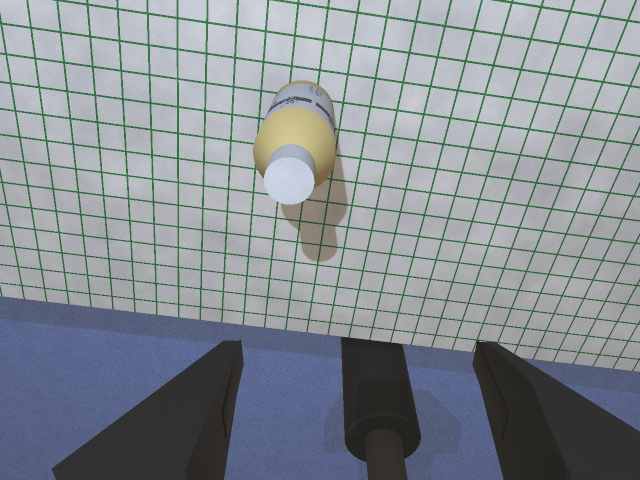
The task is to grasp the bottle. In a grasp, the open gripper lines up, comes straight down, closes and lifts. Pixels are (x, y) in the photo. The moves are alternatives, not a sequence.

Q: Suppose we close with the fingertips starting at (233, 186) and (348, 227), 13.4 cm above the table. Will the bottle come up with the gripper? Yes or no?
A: No

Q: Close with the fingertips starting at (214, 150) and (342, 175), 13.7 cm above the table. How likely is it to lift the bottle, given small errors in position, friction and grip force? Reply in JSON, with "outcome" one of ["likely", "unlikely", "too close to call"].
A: {"outcome": "likely"}

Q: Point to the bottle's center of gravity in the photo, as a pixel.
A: (298, 135)
